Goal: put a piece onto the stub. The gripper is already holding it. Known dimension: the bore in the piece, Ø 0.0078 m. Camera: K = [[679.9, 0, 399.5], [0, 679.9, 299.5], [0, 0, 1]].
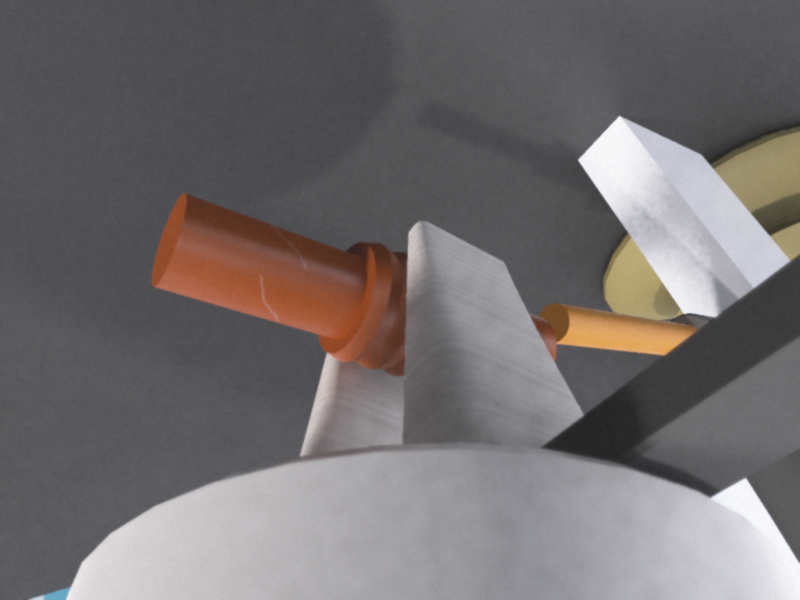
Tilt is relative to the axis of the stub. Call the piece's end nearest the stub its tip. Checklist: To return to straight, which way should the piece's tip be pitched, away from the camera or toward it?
The tip should be pitched 9° away from the camera.
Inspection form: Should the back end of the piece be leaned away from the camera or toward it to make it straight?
The back end should be leaned 9° toward the camera.
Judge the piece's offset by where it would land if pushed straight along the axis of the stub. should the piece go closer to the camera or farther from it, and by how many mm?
farther from the camera, 5.3 mm
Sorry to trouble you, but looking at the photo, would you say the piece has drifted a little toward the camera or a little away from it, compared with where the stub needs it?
toward
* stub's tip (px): (553, 323)
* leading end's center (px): (527, 356)
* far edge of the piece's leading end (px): (501, 353)
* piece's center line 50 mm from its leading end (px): (236, 261)
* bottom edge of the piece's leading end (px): (517, 396)
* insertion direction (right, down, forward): [0.78, 0.11, 0.62]
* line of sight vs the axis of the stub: 39°
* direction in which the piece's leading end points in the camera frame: [0.83, 0.28, 0.48]
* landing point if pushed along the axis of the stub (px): (573, 360)
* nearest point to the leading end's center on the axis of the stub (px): (507, 316)
